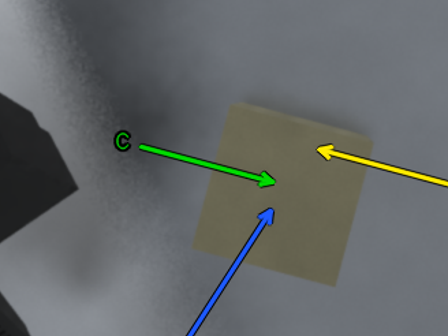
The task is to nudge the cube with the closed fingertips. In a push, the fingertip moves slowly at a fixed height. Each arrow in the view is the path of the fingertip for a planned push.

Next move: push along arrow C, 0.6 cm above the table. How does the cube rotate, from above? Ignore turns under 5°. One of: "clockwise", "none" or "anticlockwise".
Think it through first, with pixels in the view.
The push goes from (141, 146) to (272, 181).
In the view, it goes mostly right.
The center of mass is at (285, 188). Projected to the push's height, it's at (287, 183).
The push's line passes through the center of mass.
Pushing right, through the center of mass, slides it with almost no turn.
Answer: none
